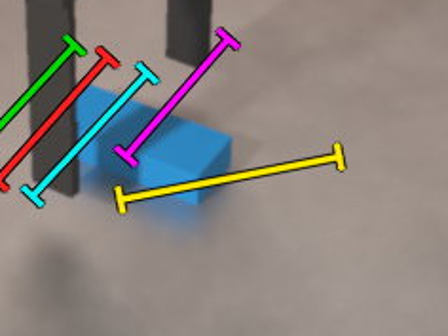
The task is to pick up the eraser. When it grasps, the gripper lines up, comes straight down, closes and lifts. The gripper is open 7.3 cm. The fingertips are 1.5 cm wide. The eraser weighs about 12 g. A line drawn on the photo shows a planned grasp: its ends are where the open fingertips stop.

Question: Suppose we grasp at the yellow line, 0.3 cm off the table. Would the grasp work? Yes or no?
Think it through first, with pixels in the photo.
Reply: Open fingertips: [120, 199] and [339, 156]
Way in: clear.
The fingers overlap it by 0.9 cm from their tips.
They only catch its edge, so the first finger pushes it aside.
Answer: No
